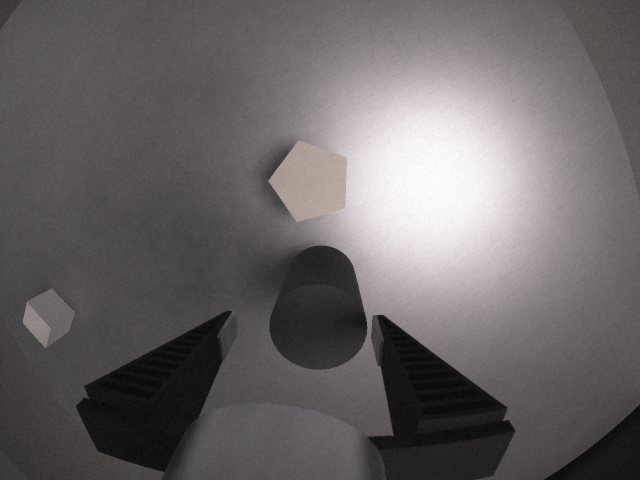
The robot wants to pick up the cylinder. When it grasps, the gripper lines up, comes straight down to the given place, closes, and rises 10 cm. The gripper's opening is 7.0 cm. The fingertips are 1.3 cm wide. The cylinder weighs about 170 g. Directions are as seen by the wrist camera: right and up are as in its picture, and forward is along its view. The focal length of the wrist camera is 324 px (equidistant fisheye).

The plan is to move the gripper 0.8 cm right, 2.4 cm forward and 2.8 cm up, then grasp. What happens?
It slips out as the fingers close.

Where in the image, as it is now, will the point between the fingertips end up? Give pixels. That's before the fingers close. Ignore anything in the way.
(319, 268)

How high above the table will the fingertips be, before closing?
6.1 cm

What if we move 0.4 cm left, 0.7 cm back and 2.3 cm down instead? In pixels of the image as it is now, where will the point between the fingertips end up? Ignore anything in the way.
(294, 371)

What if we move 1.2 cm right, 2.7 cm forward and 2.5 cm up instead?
(325, 271)

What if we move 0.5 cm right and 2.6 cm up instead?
(312, 276)

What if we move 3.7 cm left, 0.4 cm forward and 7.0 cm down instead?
(243, 431)

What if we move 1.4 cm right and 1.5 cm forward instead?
(330, 318)

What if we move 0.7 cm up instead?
(302, 313)
